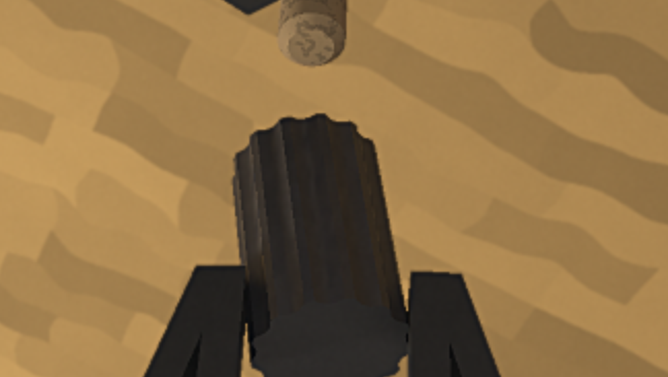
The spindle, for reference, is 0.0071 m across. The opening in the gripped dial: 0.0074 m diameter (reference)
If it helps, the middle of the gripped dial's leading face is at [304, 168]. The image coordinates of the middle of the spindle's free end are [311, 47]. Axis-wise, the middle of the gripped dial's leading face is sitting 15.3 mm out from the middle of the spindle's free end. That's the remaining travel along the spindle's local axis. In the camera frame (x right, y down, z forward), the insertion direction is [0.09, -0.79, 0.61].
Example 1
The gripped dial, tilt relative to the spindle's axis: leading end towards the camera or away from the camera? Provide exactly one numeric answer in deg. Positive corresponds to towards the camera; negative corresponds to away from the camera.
0

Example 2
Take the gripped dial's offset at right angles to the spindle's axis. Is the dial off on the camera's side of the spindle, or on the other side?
the other side

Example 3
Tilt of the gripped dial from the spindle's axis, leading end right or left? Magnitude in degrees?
8 degrees left

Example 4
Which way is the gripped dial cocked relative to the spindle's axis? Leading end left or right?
left
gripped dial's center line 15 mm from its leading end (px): [321, 284]
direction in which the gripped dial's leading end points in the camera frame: [-0.06, -0.78, 0.62]
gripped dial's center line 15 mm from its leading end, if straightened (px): [297, 285]
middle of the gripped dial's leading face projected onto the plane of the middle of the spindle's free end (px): [311, 63]
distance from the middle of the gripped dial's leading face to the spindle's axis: 2.1 mm
